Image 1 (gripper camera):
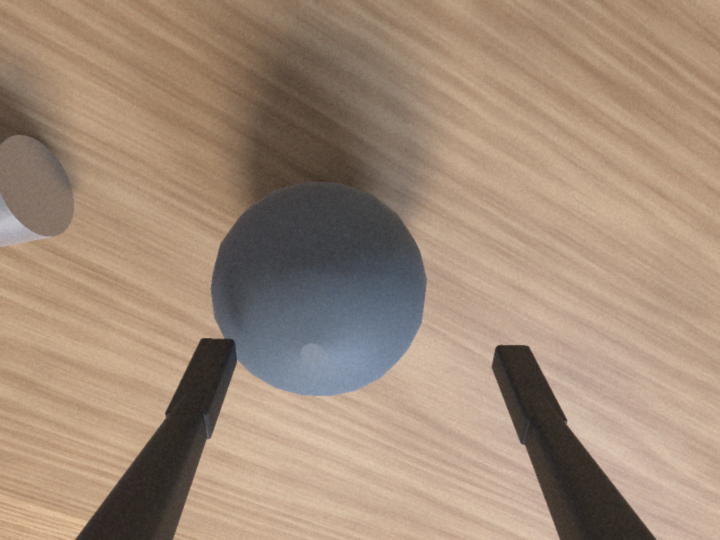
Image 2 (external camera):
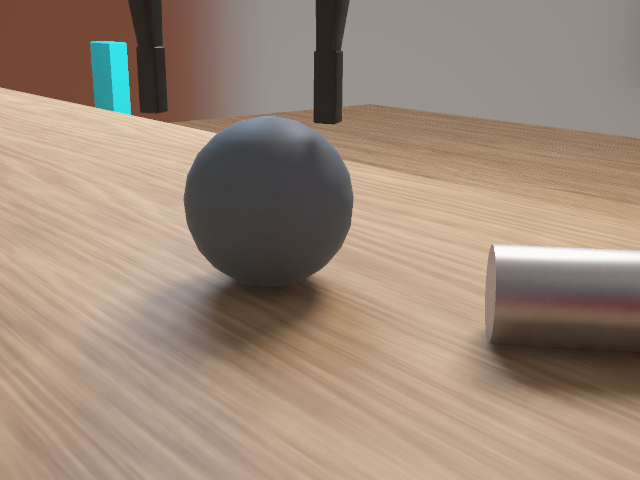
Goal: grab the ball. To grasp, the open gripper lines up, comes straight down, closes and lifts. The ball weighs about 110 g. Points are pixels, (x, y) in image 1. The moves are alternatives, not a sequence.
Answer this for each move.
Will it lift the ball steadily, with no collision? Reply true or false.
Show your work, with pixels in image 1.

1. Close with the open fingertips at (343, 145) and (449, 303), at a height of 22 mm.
Way in: clear.
The fingers overlap it by 33 mm from their tips.
They meet a corner or a slope.
That's too steep for friction to hold.
Answer: false

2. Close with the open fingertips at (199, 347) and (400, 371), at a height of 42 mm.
Way in: clear.
The fingers overlap it by 20 mm from their tips.
They meet a corner or a slope.
That's too steep for friction to hold.
Answer: false
